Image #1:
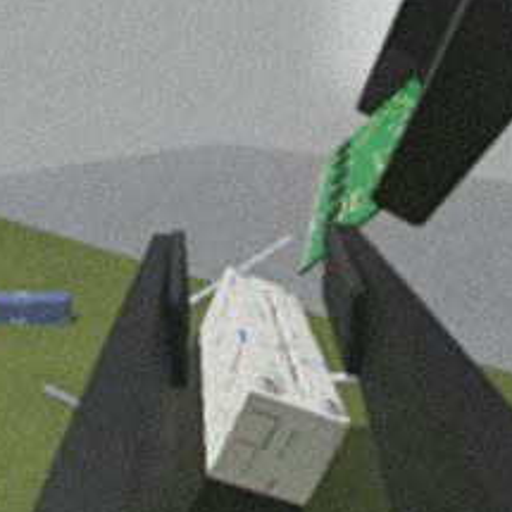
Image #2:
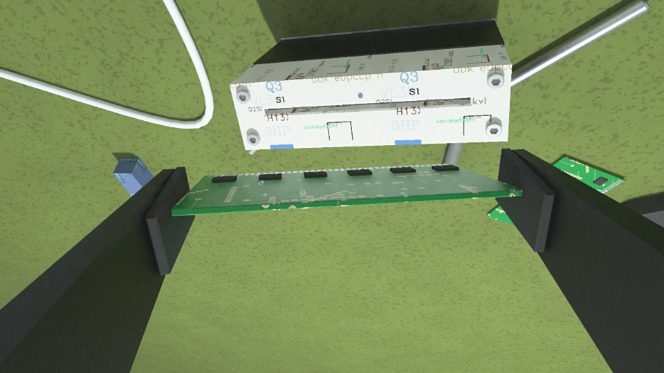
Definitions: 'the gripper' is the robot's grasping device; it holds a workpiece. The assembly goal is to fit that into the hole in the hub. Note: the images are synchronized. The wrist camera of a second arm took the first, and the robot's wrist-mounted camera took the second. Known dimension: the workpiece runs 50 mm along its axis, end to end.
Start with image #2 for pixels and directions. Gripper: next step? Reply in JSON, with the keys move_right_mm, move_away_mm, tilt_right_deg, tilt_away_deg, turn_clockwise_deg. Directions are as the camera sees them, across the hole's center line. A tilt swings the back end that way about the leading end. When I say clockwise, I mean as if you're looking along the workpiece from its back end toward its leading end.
{"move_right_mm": 1.1, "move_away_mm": -8.3, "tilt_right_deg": -9, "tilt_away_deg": 26, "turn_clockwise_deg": -5}
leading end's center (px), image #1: (313, 210)
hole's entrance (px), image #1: (282, 331)
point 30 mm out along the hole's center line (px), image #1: (318, 255)
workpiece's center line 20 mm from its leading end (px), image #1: (355, 173)
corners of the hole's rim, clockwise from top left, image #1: (266, 291), (272, 293), (303, 386), (296, 383)
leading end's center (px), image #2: (331, 171)
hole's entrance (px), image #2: (361, 107)
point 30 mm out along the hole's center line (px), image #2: (349, 137)
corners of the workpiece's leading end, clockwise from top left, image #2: (210, 175), (445, 163), (445, 168), (211, 180)
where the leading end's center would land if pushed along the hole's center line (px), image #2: (352, 123)
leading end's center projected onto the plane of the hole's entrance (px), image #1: (263, 320)
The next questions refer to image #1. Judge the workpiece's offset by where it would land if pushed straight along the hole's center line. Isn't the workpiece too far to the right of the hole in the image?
No
